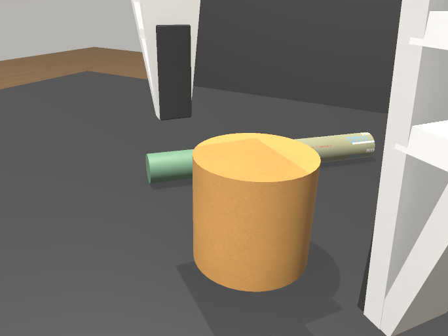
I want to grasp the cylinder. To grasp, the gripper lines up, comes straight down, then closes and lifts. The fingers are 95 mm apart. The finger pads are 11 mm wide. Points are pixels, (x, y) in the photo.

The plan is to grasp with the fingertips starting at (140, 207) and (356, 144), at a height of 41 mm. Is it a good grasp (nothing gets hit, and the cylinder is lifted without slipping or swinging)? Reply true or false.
true
